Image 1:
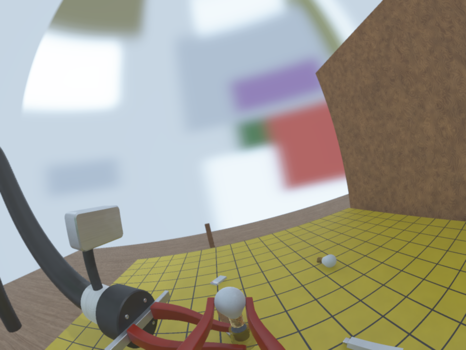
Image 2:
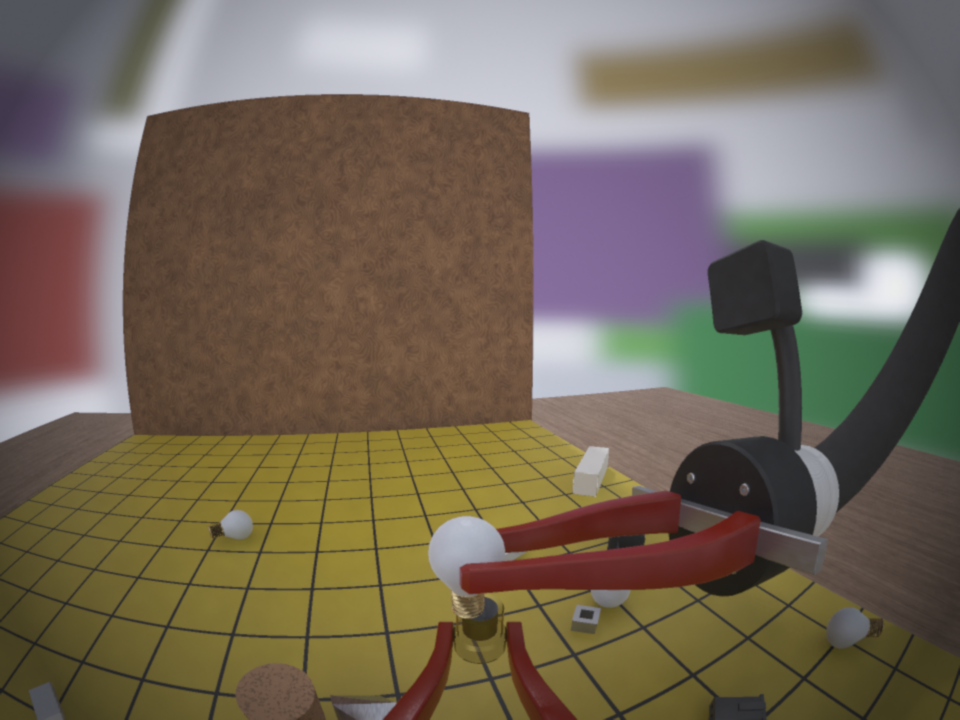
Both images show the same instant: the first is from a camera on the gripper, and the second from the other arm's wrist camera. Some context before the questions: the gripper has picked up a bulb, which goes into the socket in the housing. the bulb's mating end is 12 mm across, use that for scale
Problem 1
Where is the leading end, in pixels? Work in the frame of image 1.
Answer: (238, 323)

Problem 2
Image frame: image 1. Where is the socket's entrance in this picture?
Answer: (238, 327)

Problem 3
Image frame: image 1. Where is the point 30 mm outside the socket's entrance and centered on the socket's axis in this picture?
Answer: (229, 302)

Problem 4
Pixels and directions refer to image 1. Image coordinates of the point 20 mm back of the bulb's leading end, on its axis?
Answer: (232, 307)

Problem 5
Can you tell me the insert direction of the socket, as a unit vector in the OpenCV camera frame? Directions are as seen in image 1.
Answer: [0.25, 0.97, -0.05]

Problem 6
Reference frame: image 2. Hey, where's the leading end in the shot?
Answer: (468, 608)

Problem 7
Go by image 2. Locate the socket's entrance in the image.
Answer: (479, 608)

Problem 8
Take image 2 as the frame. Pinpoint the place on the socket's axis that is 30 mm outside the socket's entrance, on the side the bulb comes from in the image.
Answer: (479, 546)

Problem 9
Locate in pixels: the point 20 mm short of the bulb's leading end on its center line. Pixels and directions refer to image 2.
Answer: (467, 568)

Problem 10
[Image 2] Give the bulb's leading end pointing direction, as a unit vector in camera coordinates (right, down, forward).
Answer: [0.00, 0.99, 0.16]

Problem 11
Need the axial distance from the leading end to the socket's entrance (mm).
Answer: 1.0

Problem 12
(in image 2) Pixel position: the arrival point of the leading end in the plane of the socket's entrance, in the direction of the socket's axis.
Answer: (468, 610)

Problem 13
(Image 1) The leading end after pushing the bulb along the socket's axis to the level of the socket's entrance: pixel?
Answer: (238, 324)
